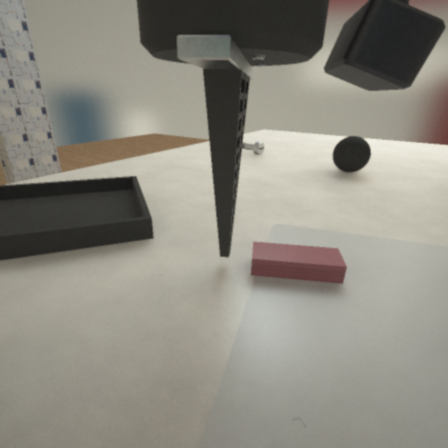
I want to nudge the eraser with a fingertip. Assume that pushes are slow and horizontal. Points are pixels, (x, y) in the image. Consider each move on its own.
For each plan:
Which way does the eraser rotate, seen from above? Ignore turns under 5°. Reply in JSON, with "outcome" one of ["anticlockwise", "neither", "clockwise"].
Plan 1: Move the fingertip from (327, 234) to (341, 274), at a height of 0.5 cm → {"outcome": "clockwise"}
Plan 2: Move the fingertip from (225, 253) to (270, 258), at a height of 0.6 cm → {"outcome": "neither"}
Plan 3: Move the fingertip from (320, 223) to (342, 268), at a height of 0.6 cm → {"outcome": "clockwise"}
